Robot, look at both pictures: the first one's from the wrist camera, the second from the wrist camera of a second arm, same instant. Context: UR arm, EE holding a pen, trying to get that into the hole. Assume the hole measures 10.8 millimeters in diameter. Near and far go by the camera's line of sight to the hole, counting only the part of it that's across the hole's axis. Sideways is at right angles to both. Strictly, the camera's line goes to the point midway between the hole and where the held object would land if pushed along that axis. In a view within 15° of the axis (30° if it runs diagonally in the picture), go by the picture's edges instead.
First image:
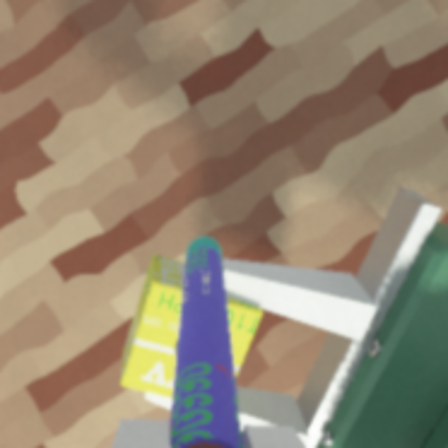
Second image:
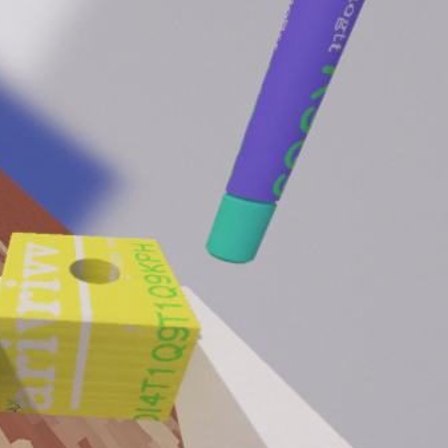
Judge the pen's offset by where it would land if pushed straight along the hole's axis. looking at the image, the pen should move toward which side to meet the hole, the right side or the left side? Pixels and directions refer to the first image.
the left side

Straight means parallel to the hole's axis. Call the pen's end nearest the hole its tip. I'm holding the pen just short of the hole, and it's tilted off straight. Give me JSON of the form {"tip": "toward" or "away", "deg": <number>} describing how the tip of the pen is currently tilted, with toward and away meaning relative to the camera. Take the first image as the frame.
{"tip": "away", "deg": 5}

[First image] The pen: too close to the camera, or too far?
Too close

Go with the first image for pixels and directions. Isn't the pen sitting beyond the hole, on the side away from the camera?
No

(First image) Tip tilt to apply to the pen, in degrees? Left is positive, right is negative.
+3°

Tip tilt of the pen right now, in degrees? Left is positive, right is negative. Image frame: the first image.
-3°

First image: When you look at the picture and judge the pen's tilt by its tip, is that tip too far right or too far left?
The tip is too far right.
